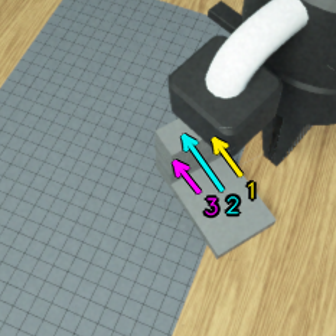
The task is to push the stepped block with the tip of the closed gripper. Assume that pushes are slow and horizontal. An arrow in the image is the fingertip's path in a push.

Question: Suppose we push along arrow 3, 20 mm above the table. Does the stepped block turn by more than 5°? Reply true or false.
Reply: true
